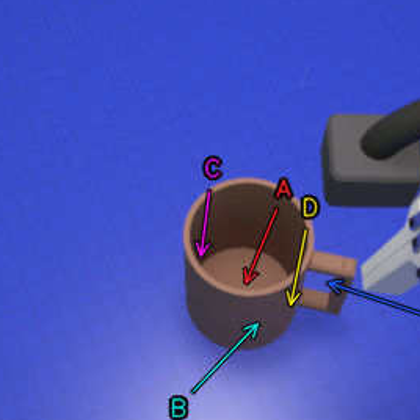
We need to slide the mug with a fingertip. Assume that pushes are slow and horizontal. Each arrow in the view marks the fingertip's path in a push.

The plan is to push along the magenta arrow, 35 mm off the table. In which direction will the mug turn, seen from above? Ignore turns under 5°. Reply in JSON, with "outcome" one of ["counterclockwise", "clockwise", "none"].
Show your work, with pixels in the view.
The push goes from [209, 190] to [201, 255].
In the view, it goes mostly down.
The center of mass is at [253, 274].
The push's line passes left of the center of mass.
Pushing down, left of the center of mass, turns it counterclockwise.
Answer: {"outcome": "counterclockwise"}
